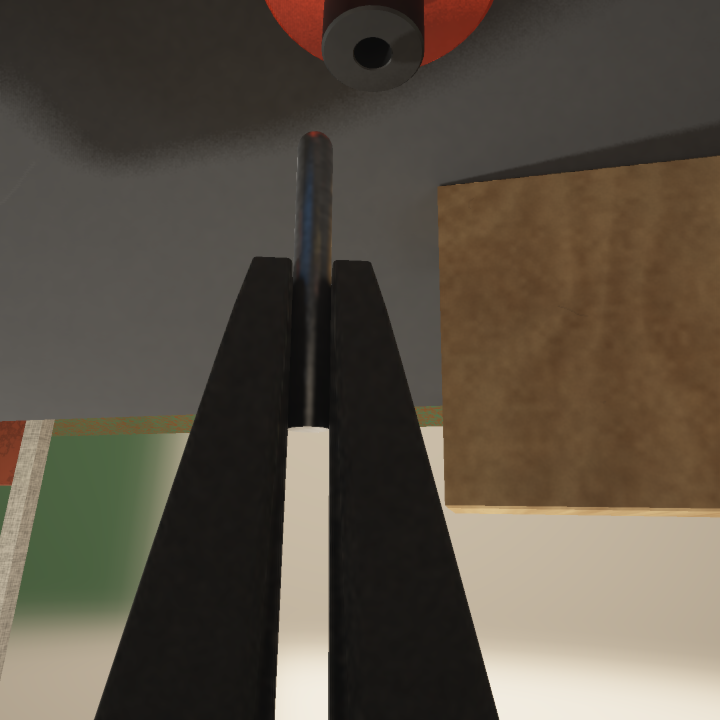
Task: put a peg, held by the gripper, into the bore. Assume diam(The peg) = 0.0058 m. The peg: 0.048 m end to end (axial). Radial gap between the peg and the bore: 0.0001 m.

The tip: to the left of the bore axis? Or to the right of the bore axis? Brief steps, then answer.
Tip at (315, 135), bore at (372, 54)
Gap along the axis ≈ 10.9 mm
Pushed straight in, it lands at (319, 82)
Its miss has a component of 52.5 px to the left
Scale that way ≈ 6.05 px/mm
Offset = 52.5 / 6.05 = 8.7 mm
Answer: Left
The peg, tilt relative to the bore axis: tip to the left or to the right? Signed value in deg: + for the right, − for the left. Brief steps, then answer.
Tip at (315, 135)
30 mm back along its center line: (311, 306)
If it were straight, that would be at (305, 302)
The difference has a component of 6.2 px to the right
At about 6.79 px/mm, that's 6.2 / 6.79 = 0.9 mm
Its back end leans asin(0.9 / 30) = 2° that way, so its tip points to the left
Answer: -2
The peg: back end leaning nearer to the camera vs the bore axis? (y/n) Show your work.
If it were straight, the peg would be seen about 50° from end-on
It's seen about 52° from end-on
Its back end leans 52 - 50 = 2° further from the camera, so its tip points nearer to the camera
Answer: No
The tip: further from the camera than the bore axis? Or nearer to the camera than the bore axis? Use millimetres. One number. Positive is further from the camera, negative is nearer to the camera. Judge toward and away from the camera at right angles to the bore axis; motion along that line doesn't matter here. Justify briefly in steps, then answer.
Tip at (315, 135), bore at (372, 54)
Gap along the axis ≈ 10.9 mm
Pushed straight in, it lands at (319, 82)
Its miss has a component of 32.5 px further from the camera
Scale that way ≈ 4.86 px/mm
Offset = 32.5 / 4.86 = 6.7 mm
Answer: 6.7
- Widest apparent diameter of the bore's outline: 38 px
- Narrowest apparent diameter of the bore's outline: 31 px
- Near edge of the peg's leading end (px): (315, 129)
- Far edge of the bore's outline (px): (371, 69)
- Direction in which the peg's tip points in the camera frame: [0.00, -0.96, 0.28]
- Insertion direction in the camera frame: [0.02, -0.95, 0.32]
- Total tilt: 3 degrees
